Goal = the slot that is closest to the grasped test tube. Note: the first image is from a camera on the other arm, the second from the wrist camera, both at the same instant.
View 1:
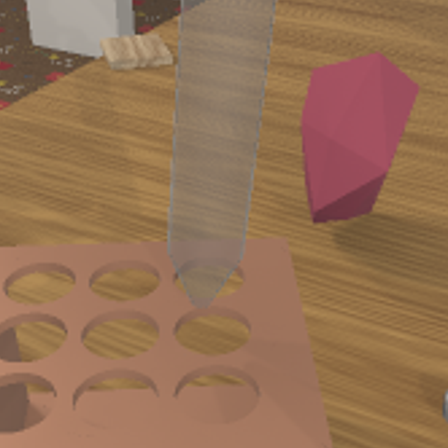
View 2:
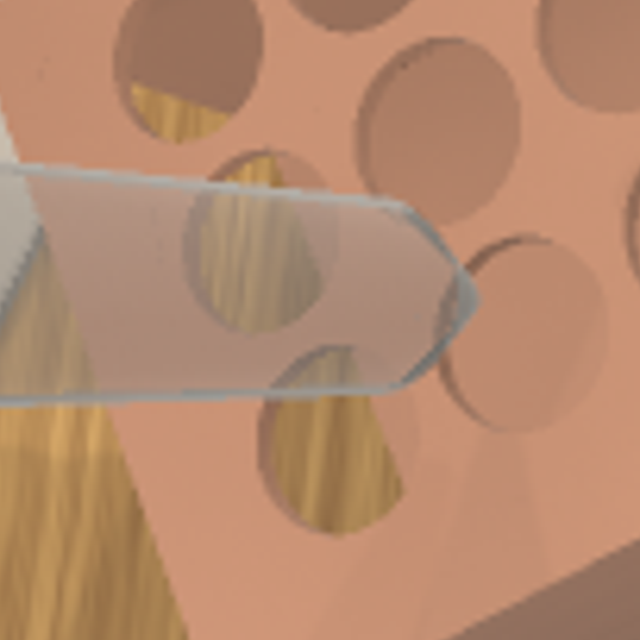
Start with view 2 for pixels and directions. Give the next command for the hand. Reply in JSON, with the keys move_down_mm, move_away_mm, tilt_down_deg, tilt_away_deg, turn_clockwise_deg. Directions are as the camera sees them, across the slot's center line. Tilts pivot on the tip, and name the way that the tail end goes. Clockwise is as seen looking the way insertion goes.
{"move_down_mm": 1.7, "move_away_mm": -2.0, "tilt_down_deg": -6, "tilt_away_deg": 1, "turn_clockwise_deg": 0}

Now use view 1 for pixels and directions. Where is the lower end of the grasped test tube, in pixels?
(200, 302)

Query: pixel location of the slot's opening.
(212, 329)

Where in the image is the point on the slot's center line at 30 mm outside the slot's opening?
(211, 215)

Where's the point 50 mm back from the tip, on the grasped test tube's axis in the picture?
(220, 91)

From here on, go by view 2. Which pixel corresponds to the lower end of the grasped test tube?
(459, 299)

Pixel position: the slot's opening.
(520, 334)

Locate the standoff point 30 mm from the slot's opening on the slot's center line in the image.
(339, 292)

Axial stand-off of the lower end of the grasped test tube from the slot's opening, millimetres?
8.3 mm

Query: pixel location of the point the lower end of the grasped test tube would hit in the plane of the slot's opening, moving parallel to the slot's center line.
(505, 310)

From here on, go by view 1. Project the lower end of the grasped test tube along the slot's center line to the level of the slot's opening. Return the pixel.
(201, 331)
